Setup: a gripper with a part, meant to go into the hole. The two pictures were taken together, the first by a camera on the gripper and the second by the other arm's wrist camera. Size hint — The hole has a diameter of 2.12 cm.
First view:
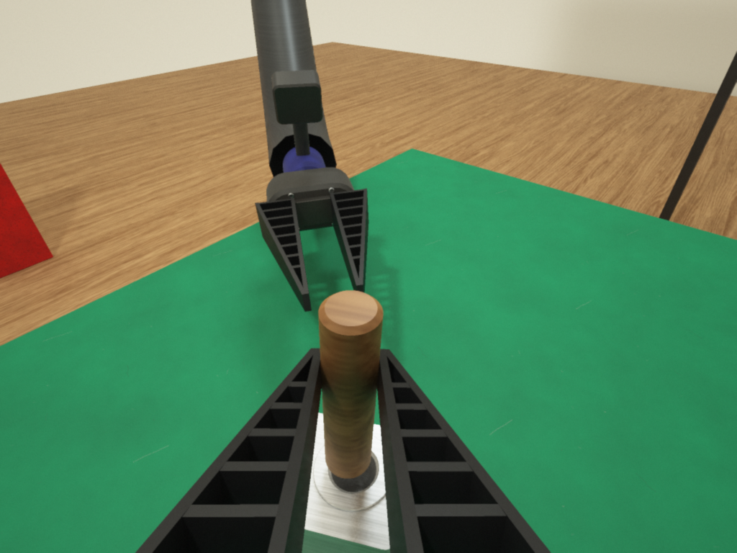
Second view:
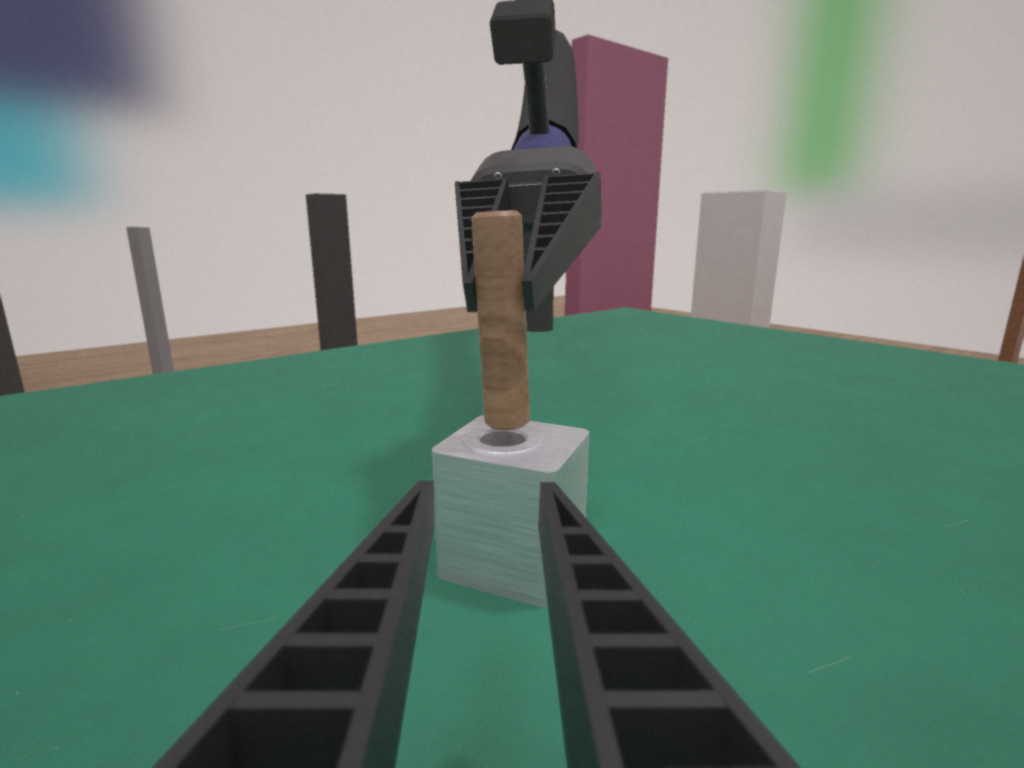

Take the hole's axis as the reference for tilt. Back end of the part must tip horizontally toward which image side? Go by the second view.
Right
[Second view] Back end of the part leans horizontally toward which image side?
Left
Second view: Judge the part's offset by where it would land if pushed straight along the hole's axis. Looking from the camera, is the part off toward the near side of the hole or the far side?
Near side
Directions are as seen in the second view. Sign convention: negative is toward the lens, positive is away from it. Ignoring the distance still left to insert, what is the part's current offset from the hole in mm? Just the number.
-1
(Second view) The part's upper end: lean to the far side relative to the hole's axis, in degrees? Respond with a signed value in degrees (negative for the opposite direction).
1
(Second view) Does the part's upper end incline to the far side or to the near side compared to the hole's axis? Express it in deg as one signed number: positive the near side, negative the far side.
-1
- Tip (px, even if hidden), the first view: (348, 457)
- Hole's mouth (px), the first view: (353, 467)
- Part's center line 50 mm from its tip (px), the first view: (349, 390)
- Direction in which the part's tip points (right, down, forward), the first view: [-0.04, 0.79, 0.62]
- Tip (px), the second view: (507, 424)
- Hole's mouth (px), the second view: (502, 436)
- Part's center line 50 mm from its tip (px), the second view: (501, 315)
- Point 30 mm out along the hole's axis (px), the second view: (502, 374)
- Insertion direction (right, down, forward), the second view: [0.00, 0.96, 0.28]
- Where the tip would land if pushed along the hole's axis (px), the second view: (507, 437)
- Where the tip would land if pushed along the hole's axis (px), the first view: (348, 465)
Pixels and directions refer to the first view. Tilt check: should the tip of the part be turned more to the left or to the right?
right
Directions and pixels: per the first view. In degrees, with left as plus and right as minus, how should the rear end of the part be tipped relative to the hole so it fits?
+3°
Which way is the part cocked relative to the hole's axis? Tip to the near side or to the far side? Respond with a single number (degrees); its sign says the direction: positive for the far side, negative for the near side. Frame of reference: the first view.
1
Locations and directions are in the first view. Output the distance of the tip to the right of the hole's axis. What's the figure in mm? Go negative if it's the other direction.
-2
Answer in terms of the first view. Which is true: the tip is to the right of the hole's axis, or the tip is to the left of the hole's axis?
Left
